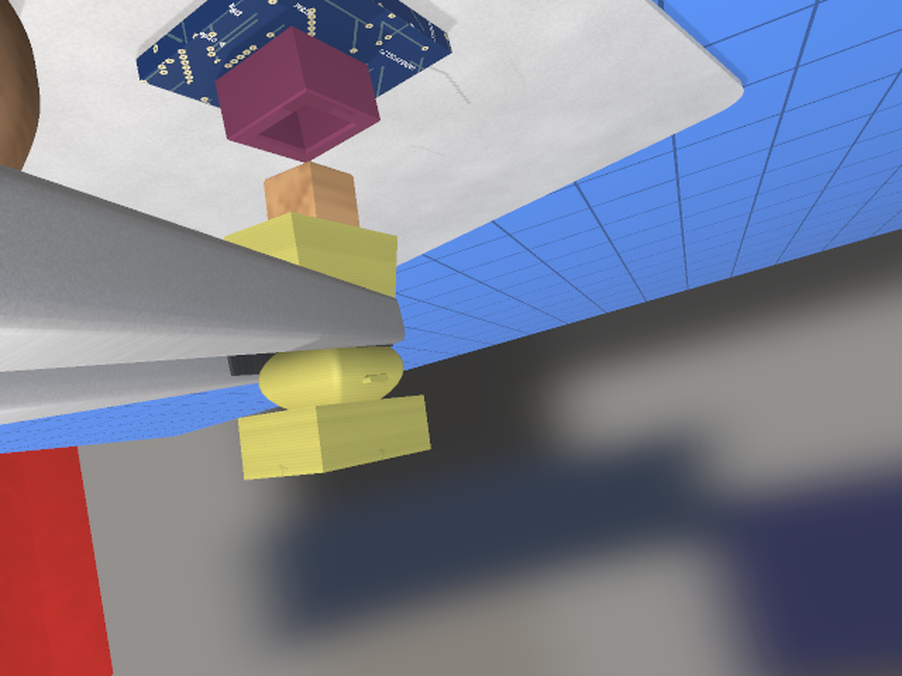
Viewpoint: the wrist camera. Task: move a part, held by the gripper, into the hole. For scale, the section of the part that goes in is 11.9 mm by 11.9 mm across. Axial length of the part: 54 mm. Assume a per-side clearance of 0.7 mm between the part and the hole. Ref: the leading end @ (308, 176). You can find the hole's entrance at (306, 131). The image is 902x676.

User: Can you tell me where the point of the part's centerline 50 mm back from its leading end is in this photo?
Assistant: (340, 440)
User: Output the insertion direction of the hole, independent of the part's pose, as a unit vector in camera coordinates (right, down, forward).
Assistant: [-0.23, -0.96, 0.15]
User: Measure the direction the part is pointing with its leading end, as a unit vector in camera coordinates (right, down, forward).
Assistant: [-0.14, -0.99, 0.10]
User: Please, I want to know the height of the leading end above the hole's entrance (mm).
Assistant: 11 mm
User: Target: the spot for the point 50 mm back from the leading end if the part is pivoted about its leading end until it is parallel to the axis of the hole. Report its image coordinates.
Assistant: (365, 435)
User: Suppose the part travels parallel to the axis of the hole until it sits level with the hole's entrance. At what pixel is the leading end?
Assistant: (296, 122)
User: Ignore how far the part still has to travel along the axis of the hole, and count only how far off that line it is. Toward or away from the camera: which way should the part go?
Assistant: Away from the camera
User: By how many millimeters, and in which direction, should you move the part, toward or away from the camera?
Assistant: 4 mm away from the camera
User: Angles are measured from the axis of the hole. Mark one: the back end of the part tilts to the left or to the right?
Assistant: left
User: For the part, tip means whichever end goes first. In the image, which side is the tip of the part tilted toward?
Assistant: Right
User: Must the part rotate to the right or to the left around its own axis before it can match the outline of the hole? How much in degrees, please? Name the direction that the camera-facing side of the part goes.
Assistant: 0°
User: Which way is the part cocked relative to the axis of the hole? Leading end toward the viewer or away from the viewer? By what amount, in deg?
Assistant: Toward, 3°
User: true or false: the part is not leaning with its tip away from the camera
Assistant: true
